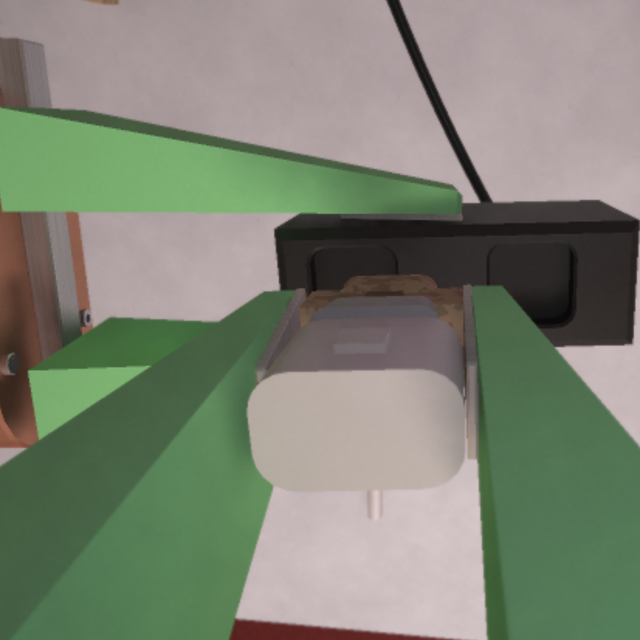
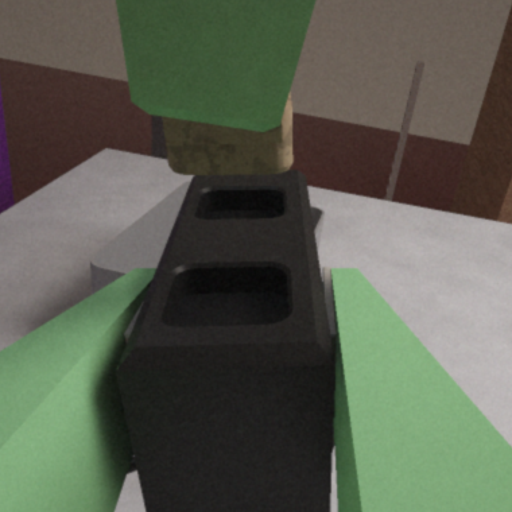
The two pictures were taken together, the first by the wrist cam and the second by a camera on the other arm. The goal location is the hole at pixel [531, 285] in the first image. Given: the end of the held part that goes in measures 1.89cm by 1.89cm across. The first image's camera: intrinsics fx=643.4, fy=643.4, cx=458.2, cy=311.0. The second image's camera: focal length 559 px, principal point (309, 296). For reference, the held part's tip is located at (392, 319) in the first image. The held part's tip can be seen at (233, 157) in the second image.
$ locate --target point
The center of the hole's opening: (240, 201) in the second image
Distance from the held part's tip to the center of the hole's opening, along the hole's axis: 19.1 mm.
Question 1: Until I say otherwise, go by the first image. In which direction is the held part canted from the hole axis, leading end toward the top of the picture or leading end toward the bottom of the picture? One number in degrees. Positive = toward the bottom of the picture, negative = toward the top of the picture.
0
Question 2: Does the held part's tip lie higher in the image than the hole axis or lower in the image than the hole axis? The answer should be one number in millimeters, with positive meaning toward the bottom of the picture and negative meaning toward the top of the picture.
2.2
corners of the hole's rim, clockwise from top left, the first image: (489, 245), (575, 242), (572, 324), (490, 326)
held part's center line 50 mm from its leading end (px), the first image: (357, 432)
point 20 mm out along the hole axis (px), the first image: (544, 309)
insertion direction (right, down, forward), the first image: [-0.02, -0.28, 0.96]
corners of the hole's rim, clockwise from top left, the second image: (202, 187), (283, 186), (284, 216), (191, 218)
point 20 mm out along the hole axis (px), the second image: (235, 110)
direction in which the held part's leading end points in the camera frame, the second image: [0.00, 0.86, 0.51]
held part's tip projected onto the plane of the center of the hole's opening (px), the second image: (240, 262)
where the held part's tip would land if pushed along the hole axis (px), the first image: (399, 295)
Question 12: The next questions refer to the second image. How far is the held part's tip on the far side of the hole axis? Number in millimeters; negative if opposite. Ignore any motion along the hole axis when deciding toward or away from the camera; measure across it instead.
-30.8
